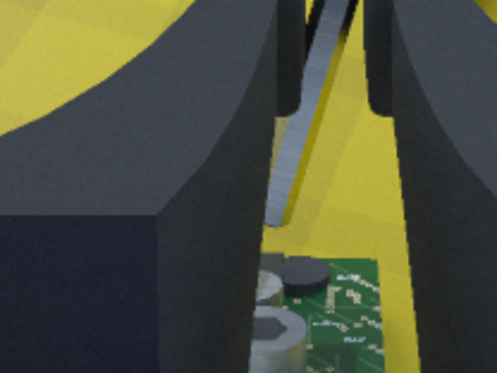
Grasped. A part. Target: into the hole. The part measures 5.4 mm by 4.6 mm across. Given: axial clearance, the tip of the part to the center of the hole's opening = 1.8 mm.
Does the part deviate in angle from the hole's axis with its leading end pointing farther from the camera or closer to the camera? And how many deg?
6.5° closer
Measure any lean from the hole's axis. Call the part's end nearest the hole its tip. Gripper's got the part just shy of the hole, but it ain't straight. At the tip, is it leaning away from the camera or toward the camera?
Toward
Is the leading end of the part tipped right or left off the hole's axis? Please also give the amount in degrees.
16.6° left
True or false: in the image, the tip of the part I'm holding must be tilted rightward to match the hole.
True
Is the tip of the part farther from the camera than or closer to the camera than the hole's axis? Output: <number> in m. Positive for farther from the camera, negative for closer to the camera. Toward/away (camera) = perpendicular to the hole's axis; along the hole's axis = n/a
0.023
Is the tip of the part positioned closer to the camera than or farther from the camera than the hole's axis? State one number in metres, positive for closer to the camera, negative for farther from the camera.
-0.023
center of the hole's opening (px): (261, 328)
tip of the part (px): (268, 220)
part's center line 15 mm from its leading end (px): (303, 106)
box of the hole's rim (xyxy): [236, 316, 286, 341]
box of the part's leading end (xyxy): [248, 212, 287, 229]
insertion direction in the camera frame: [-0.01, 0.98, 0.21]
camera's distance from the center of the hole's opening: 15.5 cm
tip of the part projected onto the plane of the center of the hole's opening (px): (268, 234)
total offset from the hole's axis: 0.023 m
